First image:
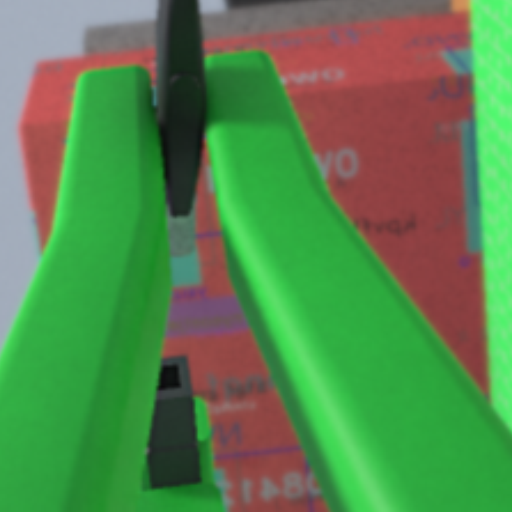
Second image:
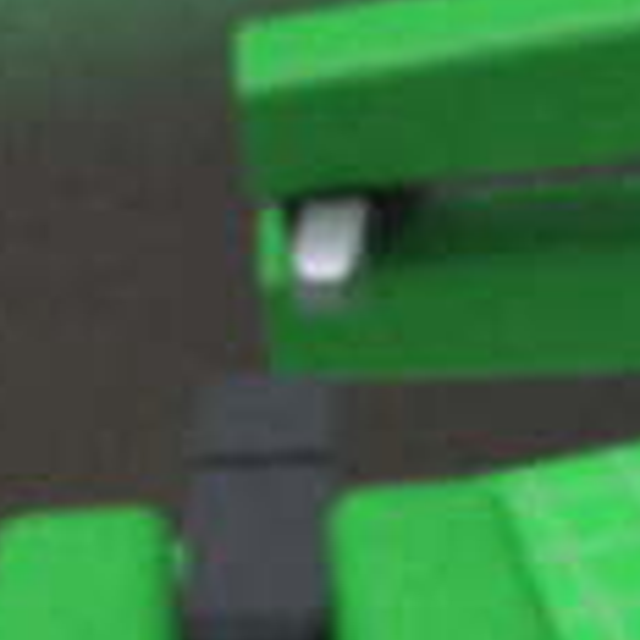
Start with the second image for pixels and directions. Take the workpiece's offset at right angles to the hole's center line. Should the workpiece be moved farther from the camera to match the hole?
No
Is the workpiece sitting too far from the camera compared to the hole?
Yes
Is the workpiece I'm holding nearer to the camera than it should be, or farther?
It's farther than it should be.
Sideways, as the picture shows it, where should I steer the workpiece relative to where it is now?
Further left
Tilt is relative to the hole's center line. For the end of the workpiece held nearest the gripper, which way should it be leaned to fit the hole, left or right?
left
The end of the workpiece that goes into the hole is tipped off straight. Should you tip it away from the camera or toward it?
away
